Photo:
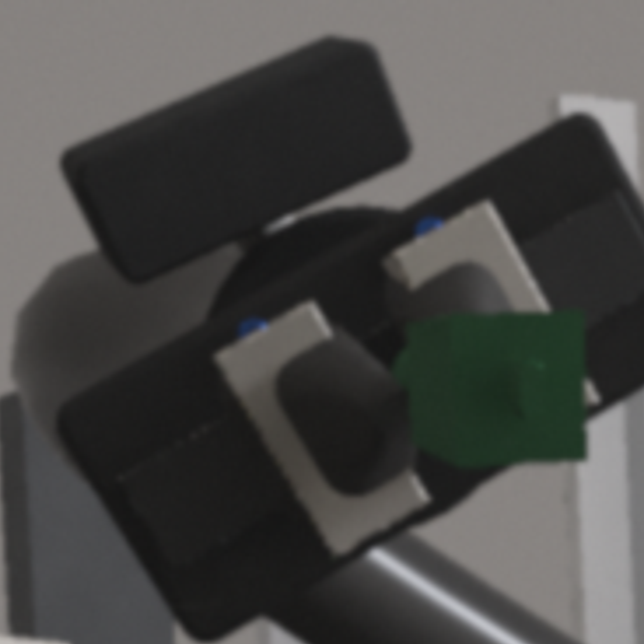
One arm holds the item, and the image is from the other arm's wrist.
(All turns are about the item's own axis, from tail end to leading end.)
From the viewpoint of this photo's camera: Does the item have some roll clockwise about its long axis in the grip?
yes

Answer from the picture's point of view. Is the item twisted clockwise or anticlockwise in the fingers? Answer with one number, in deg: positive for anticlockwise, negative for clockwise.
-28.0

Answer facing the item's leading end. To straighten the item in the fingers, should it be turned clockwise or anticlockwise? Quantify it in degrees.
anticlockwise, 28.0°

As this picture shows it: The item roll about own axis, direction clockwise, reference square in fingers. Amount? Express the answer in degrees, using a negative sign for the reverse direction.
28.0
